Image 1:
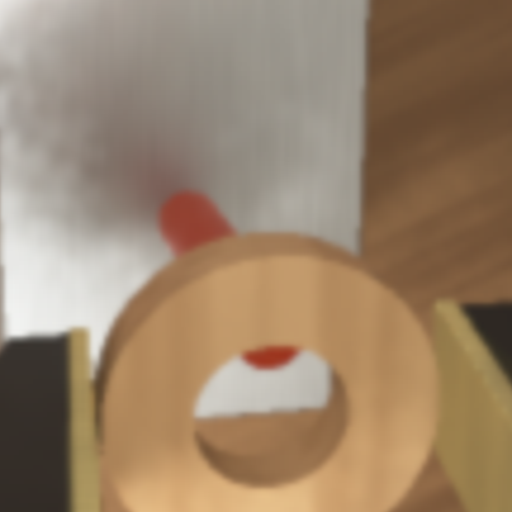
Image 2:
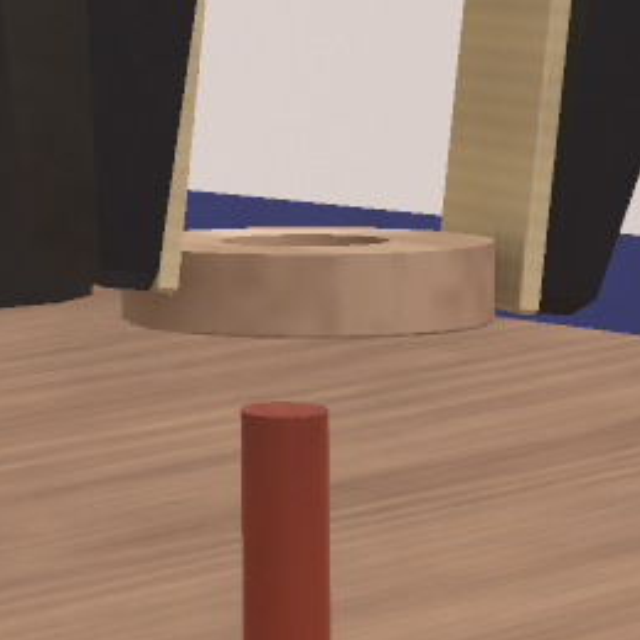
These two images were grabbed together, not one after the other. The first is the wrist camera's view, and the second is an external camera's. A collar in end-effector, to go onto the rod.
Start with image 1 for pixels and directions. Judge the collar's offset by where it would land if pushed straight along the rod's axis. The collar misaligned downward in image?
Yes
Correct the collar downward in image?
No
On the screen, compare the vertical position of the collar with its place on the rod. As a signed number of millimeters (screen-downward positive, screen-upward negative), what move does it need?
-2.7 mm
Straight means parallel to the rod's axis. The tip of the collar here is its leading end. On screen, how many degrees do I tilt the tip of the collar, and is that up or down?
3°, down
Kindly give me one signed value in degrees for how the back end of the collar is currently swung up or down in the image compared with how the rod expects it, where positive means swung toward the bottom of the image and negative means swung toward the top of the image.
+3°
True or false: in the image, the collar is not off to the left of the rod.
False
